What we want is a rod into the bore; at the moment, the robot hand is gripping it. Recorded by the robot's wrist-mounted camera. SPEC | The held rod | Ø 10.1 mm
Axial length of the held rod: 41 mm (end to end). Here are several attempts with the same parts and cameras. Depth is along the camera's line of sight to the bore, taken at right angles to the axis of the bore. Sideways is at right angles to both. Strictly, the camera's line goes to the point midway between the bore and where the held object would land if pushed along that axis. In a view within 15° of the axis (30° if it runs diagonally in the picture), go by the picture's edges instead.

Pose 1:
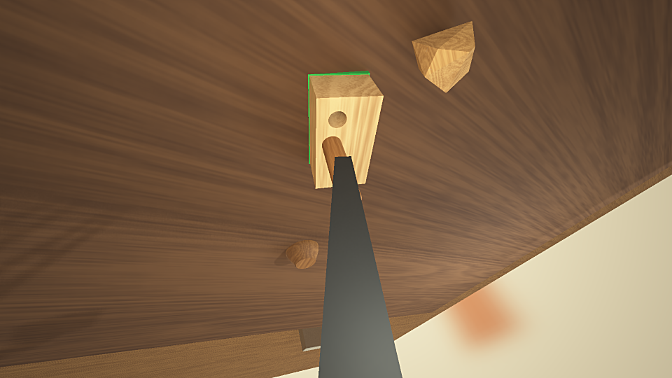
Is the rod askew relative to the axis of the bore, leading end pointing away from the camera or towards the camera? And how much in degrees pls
0°

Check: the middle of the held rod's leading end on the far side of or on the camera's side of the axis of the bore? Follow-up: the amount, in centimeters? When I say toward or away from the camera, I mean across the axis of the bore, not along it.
0.85 cm to the camera's side
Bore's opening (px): (337, 119)

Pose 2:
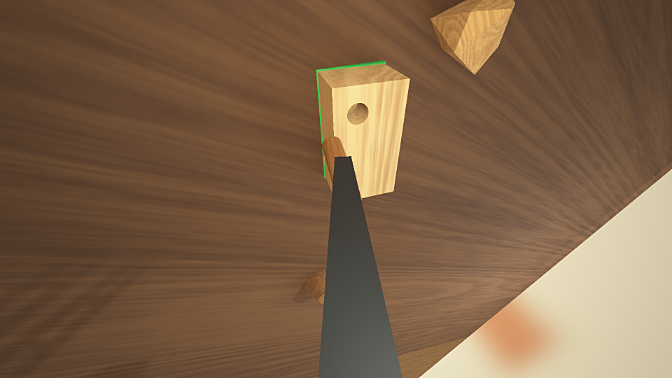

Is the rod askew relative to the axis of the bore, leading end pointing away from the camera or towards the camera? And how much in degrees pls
4° towards

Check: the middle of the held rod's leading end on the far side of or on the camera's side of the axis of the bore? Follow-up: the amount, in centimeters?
0.11 cm to the far side
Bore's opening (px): (358, 114)

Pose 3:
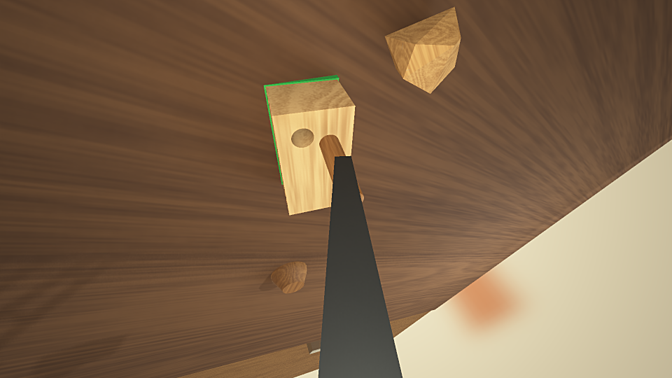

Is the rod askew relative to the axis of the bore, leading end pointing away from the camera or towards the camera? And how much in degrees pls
2° towards

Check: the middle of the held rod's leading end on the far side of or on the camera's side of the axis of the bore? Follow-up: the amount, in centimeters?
0.39 cm to the far side
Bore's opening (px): (302, 138)

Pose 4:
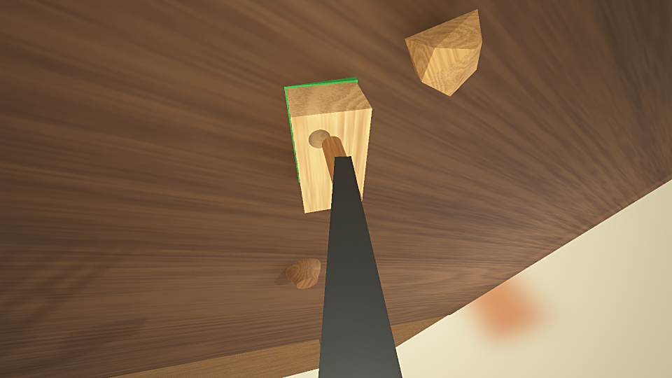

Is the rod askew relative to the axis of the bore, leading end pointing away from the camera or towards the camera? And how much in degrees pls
0°
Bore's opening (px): (319, 139)

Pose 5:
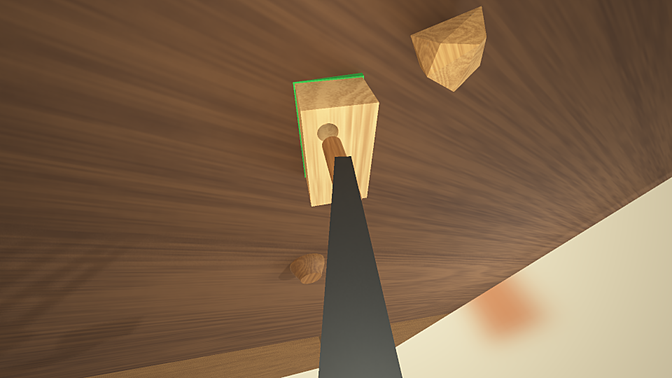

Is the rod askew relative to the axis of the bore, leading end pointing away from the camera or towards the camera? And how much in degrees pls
0°

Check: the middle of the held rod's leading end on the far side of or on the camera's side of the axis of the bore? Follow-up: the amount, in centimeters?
0.00 cm
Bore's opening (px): (327, 132)

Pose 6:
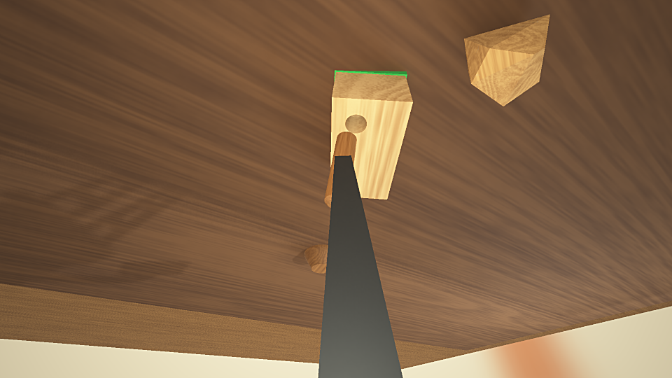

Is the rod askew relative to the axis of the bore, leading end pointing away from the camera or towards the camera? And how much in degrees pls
6° towards

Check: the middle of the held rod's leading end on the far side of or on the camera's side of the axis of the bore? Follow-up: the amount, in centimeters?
0.00 cm
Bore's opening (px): (355, 124)
